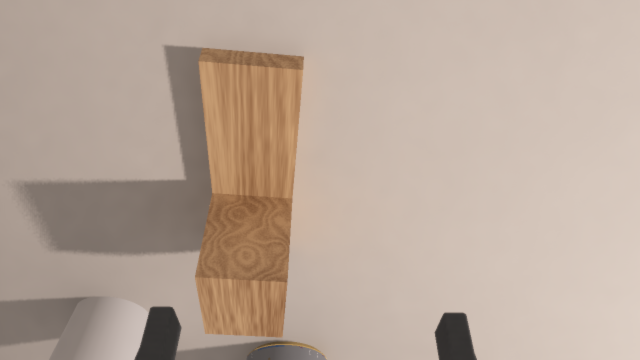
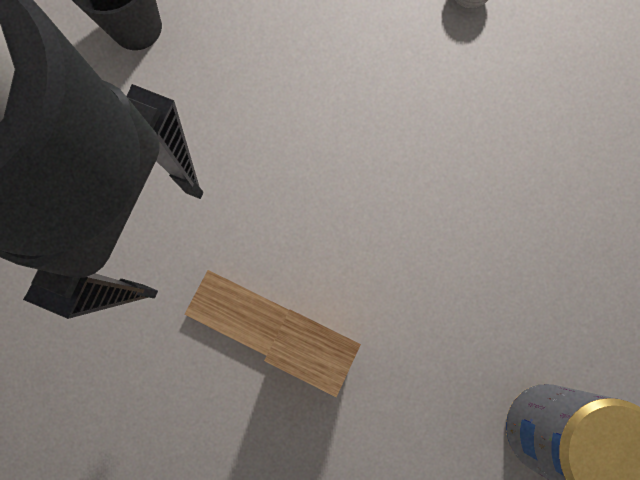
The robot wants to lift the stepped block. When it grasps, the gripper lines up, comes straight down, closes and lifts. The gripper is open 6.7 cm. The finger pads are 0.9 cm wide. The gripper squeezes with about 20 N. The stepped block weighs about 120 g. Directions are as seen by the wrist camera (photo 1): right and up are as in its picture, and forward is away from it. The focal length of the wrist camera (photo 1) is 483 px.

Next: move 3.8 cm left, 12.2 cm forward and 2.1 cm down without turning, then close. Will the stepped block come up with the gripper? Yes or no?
Yes
